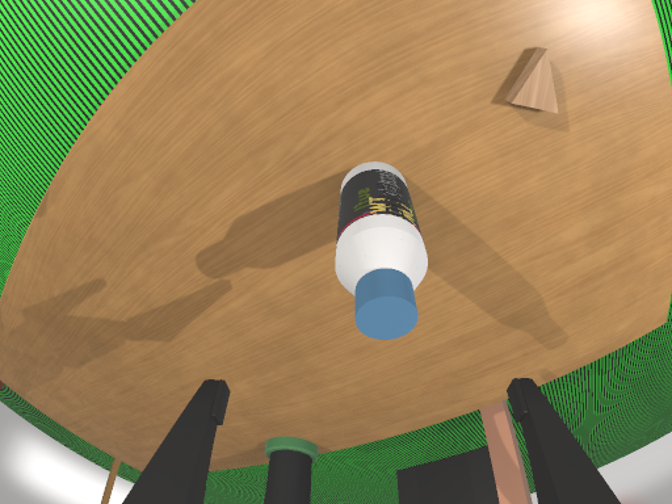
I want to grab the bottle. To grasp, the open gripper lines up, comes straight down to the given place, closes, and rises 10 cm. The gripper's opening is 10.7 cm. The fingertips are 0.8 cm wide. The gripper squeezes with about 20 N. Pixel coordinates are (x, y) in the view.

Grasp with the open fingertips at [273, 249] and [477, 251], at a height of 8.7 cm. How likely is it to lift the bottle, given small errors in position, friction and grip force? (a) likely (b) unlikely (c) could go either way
c
